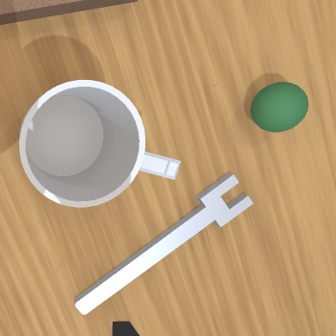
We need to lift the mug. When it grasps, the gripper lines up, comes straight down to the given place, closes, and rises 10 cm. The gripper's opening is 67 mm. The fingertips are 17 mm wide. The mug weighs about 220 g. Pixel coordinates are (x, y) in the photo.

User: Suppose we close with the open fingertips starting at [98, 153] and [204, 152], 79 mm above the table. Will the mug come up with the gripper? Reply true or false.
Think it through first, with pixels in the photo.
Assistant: Way in: clear.
The fingers overlap it by 22 mm from their tips.
Width at the pads: 33 mm
Once gripped, the pads press on it about 10° from head-on.
Weight: about 220 g
Center of mass: [78, 142], 35 mm horizontally from the middle of where it's gripped
The pads can hold that.
Answer: true
